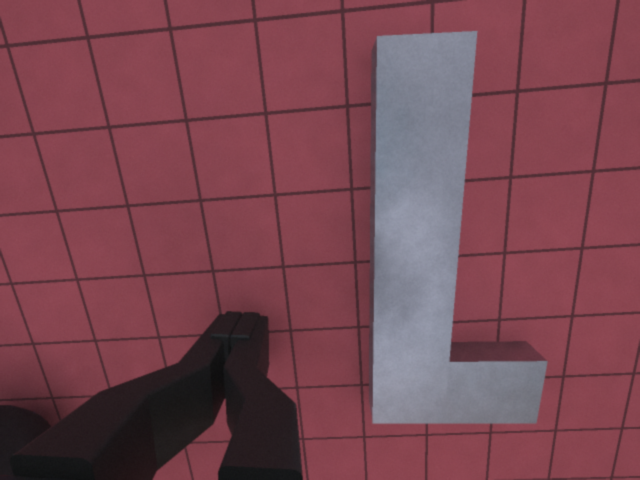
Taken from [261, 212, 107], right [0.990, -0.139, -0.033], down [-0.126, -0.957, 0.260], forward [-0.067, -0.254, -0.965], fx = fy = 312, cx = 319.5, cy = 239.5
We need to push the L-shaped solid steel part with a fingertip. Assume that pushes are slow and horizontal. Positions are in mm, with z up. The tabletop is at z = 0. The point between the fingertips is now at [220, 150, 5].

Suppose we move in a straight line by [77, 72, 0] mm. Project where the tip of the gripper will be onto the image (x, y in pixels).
[447, 102]

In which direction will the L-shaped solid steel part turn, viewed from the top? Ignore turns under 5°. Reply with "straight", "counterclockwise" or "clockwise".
clockwise
